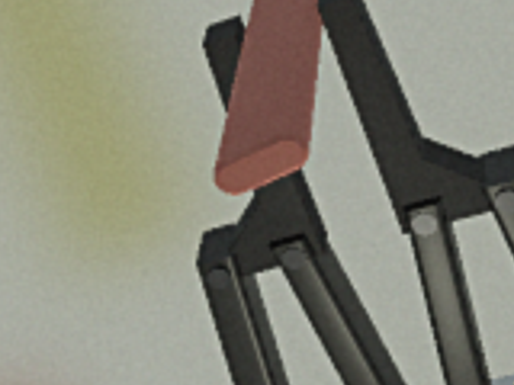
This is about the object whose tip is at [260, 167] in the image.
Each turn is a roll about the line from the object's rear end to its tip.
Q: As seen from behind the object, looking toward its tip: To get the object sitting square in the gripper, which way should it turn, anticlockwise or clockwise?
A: anticlockwise

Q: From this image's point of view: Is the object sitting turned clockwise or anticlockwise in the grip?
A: anticlockwise

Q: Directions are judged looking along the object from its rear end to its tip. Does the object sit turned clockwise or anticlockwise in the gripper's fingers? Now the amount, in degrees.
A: 9° clockwise
